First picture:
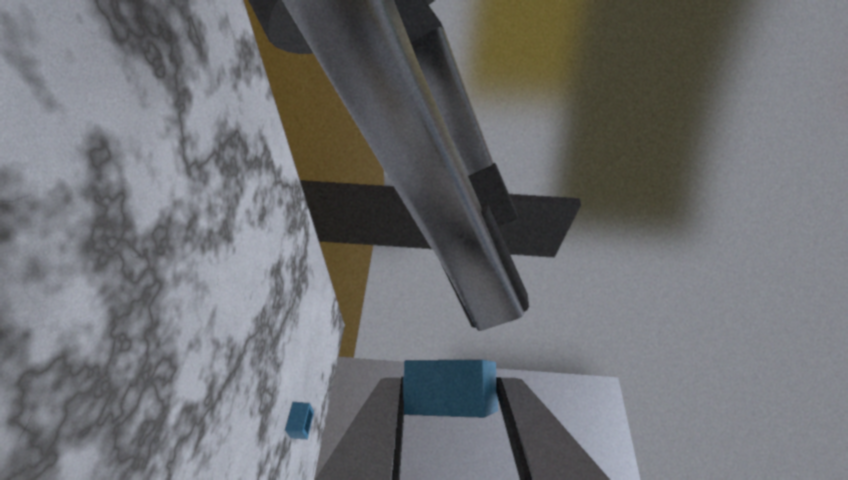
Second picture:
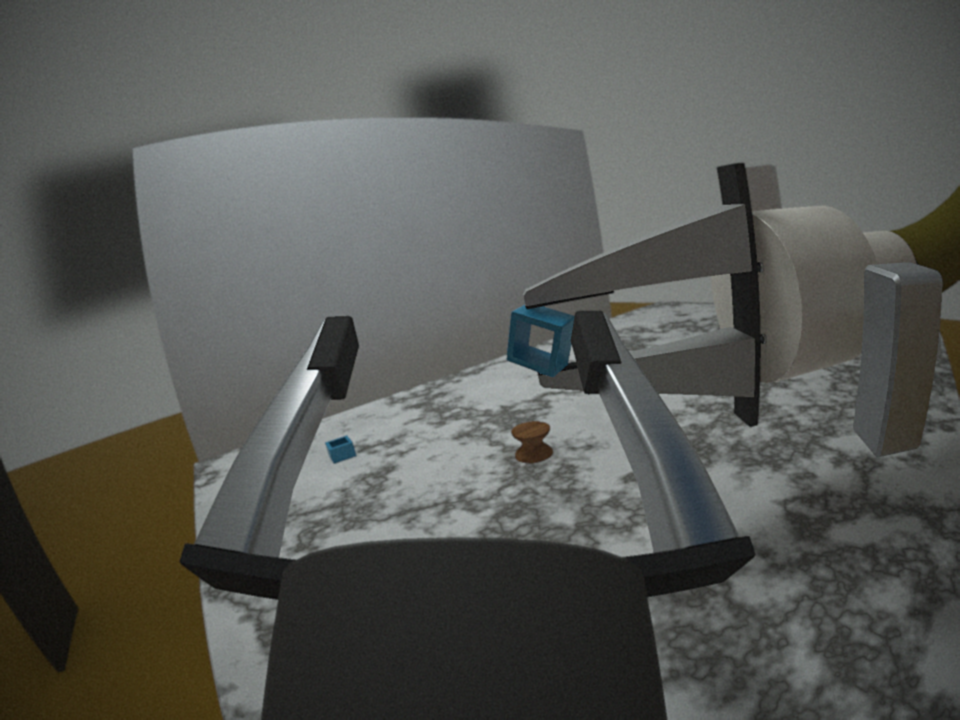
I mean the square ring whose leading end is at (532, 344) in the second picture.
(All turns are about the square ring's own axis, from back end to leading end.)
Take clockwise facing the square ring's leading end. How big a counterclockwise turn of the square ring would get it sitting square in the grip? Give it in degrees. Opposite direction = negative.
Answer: 18.9
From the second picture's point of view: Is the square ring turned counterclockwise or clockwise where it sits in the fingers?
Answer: clockwise
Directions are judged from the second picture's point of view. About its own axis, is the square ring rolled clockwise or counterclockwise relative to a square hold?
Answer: clockwise
